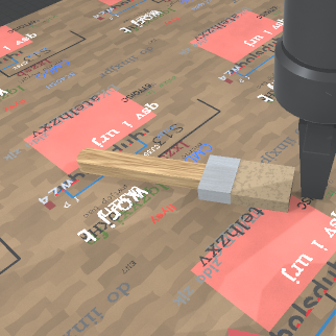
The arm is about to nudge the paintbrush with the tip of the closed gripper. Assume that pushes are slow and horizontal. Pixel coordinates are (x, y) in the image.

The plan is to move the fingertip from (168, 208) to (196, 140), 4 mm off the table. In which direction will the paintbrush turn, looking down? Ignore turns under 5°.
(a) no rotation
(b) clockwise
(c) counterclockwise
b
